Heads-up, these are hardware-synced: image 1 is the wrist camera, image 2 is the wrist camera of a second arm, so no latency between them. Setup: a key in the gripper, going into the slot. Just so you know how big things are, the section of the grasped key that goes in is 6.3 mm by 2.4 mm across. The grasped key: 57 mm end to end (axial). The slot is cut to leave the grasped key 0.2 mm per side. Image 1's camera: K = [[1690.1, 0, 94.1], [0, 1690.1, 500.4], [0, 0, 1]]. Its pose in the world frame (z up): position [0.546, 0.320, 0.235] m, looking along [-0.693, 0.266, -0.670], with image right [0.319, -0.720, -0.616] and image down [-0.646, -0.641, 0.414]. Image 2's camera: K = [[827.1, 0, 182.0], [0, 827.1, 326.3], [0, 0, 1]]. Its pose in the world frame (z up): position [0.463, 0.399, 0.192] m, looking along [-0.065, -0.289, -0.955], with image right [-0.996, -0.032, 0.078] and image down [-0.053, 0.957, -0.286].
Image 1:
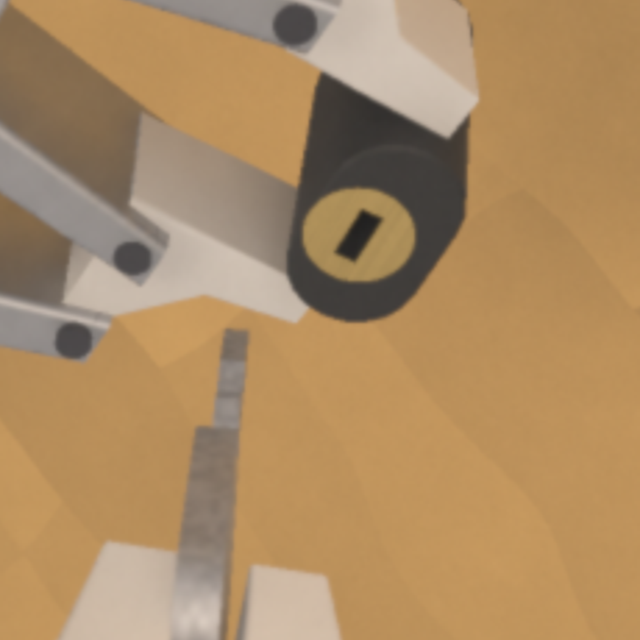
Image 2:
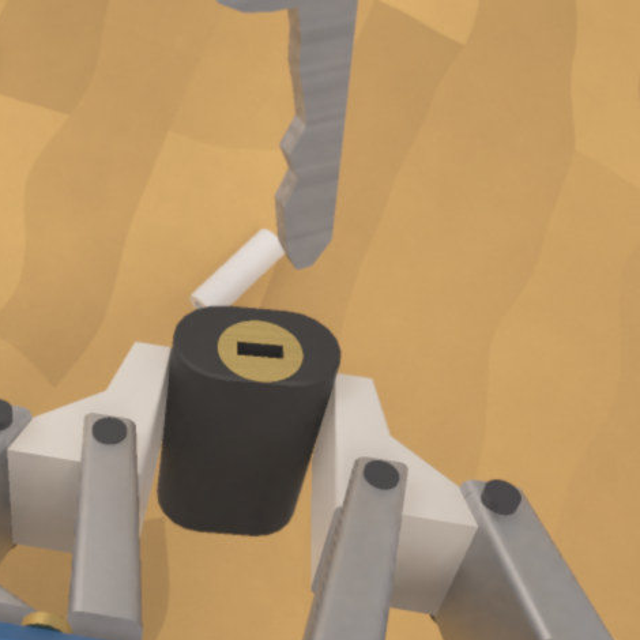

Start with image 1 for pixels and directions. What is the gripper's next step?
Swing the key's tail end 3° to the left and 6° further from the camera, pivoting on its tip. Turn it 23° clockwise, as seen from its tail end. Shift the key 10.9 mm to the right and 3.6 mm further from the camera. Then guide it straight in.
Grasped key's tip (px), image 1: (236, 337)
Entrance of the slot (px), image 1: (358, 235)
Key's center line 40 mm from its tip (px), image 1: (206, 596)
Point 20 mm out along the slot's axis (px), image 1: (345, 345)
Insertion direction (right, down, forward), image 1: [0.18, -0.68, 0.71]
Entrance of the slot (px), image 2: (260, 350)
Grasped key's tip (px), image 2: (299, 262)
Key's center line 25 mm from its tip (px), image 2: (316, 49)
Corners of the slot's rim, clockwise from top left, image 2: (236, 341), (283, 345), (284, 359), (237, 355)
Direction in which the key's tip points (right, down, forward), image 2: [0.04, 0.73, 0.68]
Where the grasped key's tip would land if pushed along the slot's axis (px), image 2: (264, 411)
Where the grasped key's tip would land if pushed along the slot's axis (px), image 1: (264, 195)

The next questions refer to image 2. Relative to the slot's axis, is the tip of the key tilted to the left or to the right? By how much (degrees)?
Right, 7°

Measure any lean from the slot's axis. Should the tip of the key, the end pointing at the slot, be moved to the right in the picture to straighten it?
No

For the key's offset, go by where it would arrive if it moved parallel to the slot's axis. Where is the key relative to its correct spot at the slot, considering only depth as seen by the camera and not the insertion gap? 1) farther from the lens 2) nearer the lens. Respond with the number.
2
